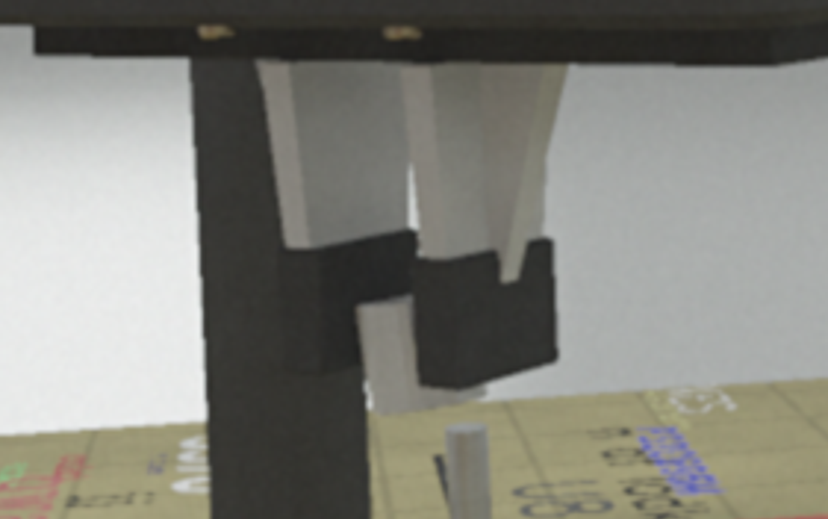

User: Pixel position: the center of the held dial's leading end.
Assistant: (430, 404)
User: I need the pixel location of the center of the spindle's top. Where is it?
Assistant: (466, 427)
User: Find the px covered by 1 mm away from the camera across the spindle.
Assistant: 1.4
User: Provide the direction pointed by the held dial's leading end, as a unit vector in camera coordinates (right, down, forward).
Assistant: [0.15, 0.99, -0.04]
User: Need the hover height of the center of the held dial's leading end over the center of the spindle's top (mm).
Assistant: 3.4
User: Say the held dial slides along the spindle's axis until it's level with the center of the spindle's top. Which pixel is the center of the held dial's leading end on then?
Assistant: (431, 428)
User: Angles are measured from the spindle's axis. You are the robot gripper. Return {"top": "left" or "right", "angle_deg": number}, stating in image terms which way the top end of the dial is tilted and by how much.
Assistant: {"top": "left", "angle_deg": 6}
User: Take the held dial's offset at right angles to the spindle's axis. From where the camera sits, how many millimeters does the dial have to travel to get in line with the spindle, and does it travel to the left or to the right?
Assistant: 4.9 mm, to the right
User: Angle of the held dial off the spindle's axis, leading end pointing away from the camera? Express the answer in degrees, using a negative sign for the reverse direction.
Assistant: -5
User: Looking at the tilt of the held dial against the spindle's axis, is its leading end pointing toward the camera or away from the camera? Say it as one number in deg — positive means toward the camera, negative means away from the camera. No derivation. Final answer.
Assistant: +5
